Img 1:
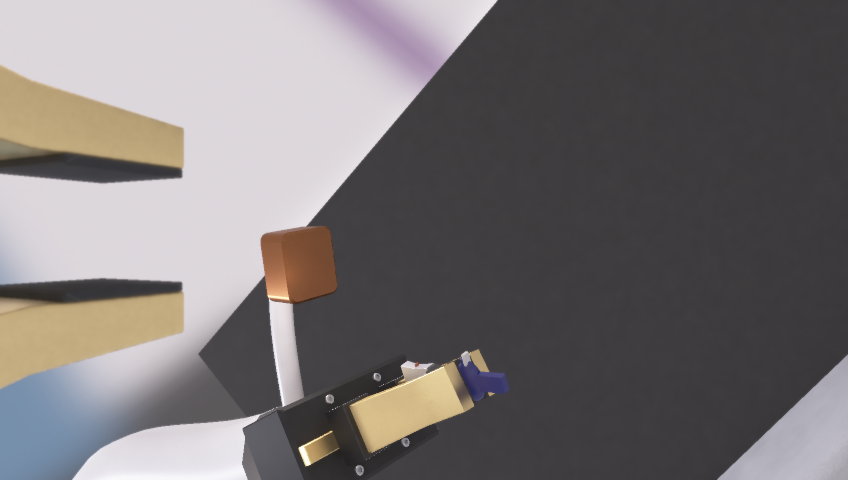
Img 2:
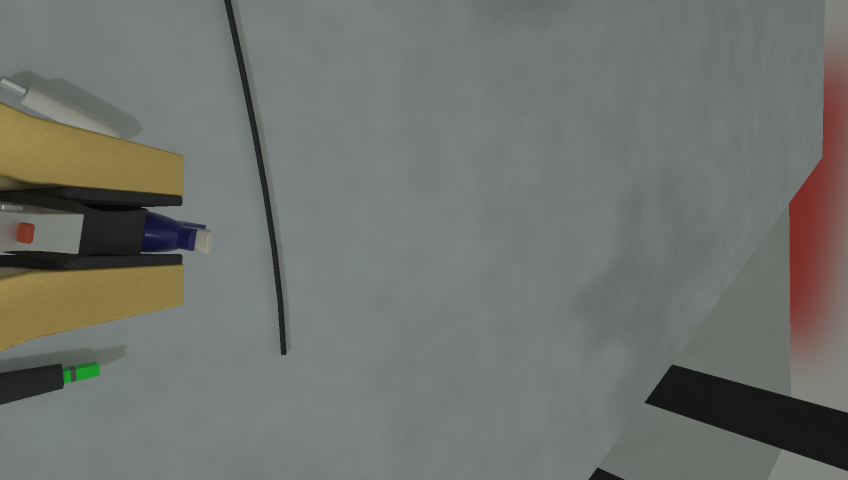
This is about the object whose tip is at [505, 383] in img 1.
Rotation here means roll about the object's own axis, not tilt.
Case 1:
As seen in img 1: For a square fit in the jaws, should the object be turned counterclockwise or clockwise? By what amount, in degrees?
Clockwise, 9°
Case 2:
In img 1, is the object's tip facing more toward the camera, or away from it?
Toward
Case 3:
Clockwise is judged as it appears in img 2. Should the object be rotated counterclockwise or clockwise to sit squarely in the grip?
Counterclockwise
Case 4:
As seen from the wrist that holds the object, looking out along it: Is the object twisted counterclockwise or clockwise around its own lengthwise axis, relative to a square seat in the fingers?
Clockwise
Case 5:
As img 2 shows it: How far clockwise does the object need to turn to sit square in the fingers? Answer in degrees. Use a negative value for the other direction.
-9
